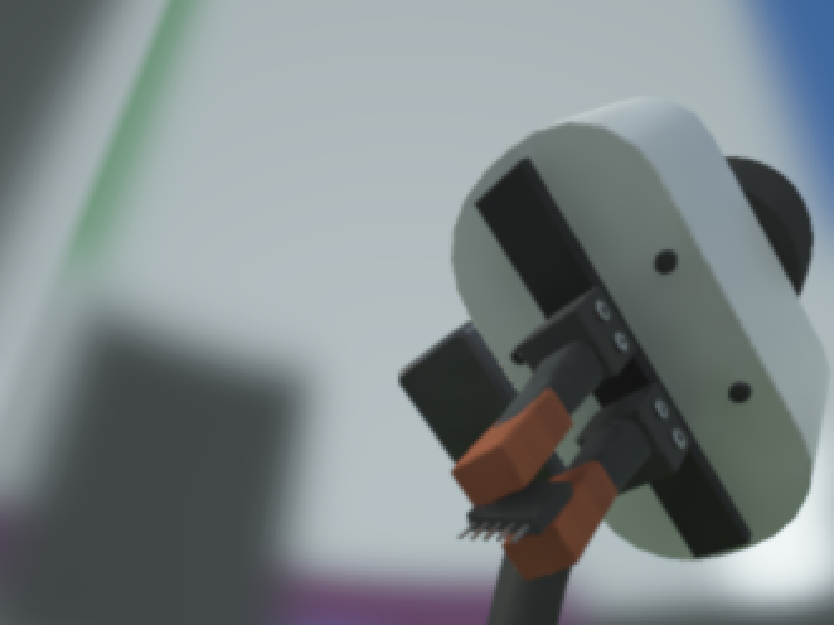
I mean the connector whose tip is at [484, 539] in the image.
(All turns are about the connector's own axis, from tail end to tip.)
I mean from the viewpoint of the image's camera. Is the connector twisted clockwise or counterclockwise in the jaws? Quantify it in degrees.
23° clockwise
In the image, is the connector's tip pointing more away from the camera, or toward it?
Toward
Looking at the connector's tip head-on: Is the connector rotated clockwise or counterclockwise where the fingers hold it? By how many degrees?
23° clockwise
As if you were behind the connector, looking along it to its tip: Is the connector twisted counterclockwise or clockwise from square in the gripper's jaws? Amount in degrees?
23° counterclockwise
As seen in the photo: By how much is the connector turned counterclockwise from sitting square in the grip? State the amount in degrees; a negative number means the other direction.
-23
